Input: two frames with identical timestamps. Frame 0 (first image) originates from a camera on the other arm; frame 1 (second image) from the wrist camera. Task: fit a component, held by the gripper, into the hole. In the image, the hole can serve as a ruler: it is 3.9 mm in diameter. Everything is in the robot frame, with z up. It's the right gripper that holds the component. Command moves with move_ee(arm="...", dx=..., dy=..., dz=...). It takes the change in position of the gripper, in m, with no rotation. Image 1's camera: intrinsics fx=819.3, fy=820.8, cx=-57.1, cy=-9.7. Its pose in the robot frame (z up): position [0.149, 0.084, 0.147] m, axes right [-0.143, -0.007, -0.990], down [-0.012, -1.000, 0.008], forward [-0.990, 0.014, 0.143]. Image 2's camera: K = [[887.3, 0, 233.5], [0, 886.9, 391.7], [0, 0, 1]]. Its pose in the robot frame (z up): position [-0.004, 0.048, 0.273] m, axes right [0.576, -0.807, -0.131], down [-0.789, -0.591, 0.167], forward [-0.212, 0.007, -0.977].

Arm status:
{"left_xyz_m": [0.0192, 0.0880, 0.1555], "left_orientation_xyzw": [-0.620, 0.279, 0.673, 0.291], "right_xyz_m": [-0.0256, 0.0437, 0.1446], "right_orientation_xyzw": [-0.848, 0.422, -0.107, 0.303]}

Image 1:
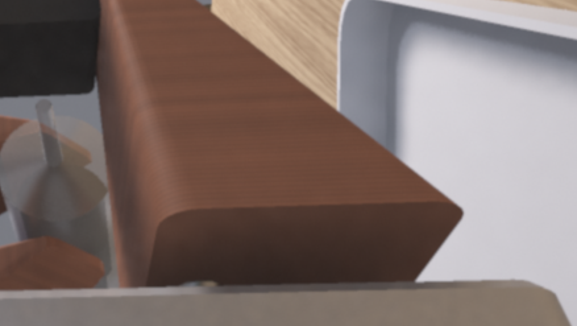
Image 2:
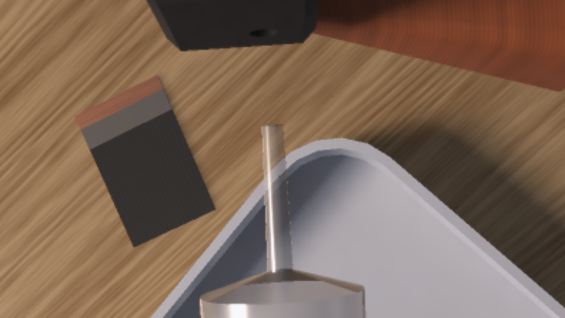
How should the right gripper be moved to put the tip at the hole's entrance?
move_ee(arm="right", dx=0.0088, dy=0.0078, dz=0.0007)

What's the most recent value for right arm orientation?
[-0.848, 0.422, -0.107, 0.303]
